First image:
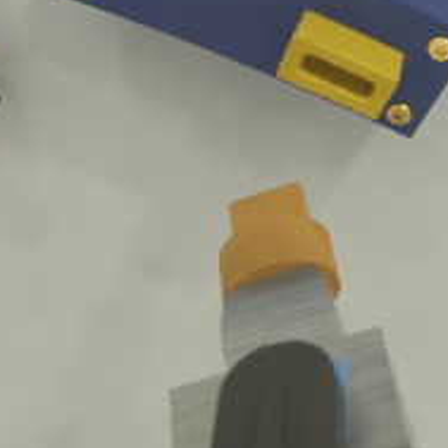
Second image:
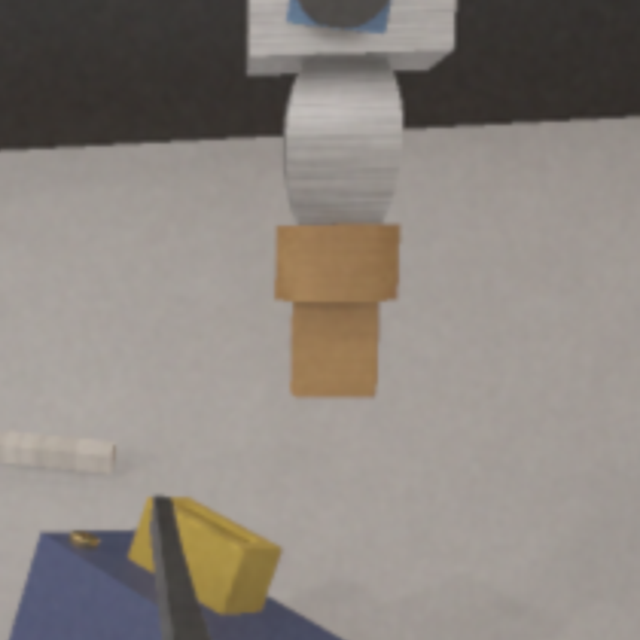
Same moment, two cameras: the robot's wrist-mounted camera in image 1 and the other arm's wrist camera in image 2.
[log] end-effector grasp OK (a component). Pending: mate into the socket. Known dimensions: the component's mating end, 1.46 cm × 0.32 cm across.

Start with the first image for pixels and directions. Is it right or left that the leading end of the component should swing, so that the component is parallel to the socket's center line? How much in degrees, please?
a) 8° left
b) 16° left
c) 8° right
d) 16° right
d
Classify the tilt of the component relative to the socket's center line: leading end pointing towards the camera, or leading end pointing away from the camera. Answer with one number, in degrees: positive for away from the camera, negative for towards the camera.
7
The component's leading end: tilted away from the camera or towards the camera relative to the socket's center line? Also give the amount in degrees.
away, 7°
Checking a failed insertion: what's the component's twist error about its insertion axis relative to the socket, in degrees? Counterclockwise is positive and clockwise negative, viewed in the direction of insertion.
39°
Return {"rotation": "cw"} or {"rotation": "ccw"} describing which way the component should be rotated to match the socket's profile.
{"rotation": "cw"}
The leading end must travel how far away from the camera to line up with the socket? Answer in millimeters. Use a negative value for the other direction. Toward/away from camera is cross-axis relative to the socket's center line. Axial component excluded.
-15.5
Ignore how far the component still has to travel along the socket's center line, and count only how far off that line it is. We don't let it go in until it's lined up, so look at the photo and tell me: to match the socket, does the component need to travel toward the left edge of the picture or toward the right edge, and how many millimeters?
Toward the right edge, 6.1 mm
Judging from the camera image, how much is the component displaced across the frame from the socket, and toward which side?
6.1 mm toward the left
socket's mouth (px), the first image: (336, 78)
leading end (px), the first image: (265, 197)
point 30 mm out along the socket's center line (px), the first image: (311, 161)
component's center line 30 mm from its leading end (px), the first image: (282, 300)
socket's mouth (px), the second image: (214, 521)
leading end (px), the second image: (333, 396)
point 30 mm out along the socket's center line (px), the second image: (269, 355)
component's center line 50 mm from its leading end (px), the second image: (341, 97)
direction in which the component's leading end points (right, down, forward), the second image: [0.01, 0.98, 0.18]
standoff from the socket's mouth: 25.1 mm
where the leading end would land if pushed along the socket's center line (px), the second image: (286, 528)
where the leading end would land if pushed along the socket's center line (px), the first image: (289, 127)
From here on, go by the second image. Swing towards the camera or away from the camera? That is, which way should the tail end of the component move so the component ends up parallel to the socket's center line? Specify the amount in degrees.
towards, 1°
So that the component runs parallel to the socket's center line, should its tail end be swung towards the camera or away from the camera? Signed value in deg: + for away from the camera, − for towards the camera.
-1
